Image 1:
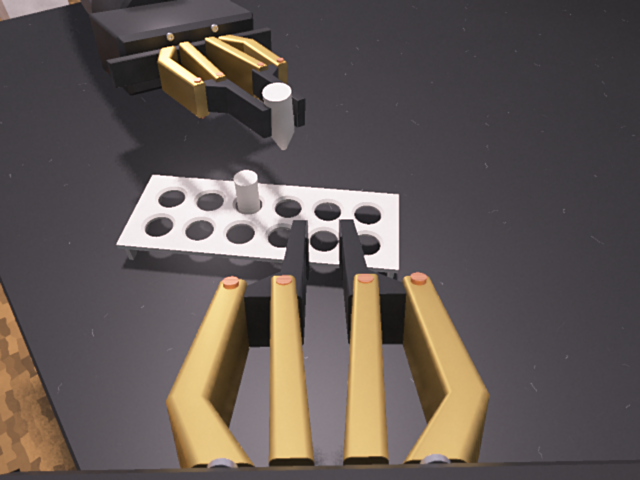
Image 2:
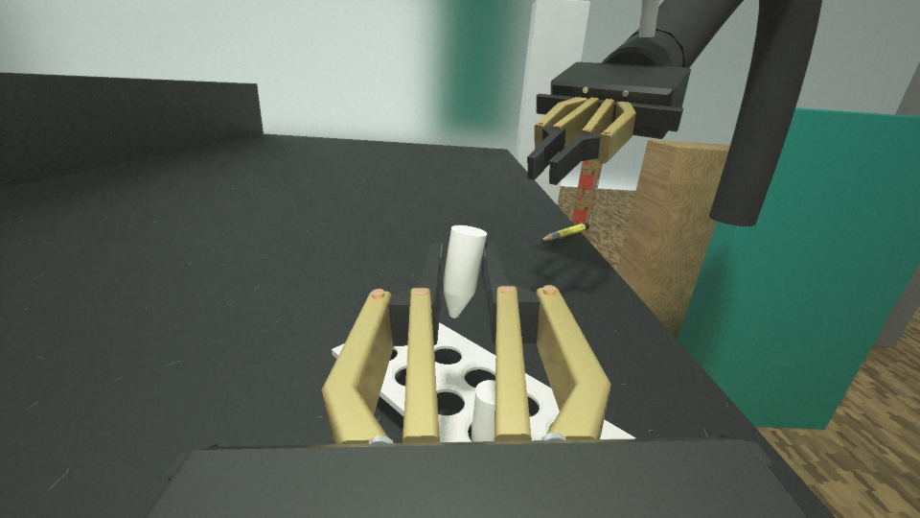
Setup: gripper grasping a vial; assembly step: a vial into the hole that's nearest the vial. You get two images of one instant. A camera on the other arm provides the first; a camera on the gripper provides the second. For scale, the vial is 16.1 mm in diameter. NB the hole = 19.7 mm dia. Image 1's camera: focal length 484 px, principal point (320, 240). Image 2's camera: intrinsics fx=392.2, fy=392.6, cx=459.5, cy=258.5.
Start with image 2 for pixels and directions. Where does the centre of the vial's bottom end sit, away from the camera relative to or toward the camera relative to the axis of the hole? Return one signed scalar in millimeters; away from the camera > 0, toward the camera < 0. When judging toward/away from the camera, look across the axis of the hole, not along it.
-0.4

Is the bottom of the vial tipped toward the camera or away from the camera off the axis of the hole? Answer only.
toward

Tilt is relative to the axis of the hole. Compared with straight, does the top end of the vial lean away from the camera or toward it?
away

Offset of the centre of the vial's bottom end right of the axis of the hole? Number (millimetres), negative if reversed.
+0.8

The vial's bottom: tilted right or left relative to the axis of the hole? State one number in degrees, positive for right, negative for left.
-6

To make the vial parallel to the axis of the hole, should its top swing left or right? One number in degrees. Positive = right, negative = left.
-6
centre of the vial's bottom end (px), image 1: (283, 147)
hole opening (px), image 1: (288, 206)
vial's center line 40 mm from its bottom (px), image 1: (277, 96)
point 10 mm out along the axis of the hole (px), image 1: (287, 196)
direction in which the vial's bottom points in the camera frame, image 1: [0.03, 0.58, 0.81]
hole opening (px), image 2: (446, 399)
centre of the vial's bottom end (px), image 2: (453, 315)
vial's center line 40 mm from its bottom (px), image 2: (468, 237)
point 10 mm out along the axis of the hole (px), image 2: (447, 384)
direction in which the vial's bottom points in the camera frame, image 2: [-0.17, 0.93, 0.32]
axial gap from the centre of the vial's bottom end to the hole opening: 51.8 mm
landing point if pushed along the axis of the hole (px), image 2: (448, 399)
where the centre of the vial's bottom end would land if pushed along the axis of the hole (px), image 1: (286, 206)
